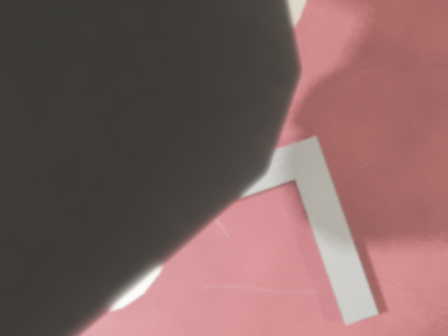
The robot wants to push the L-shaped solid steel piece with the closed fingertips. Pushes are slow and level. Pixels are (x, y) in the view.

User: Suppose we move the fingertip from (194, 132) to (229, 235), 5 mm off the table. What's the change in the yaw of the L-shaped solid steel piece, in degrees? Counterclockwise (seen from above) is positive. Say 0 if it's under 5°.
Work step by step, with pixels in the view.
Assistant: In the view, it goes mostly down.
The center of mass is at (303, 212).
The push's line passes left of the center of mass.
Pushing down, left of the center of mass, turns it counterclockwise.
Answer: 35
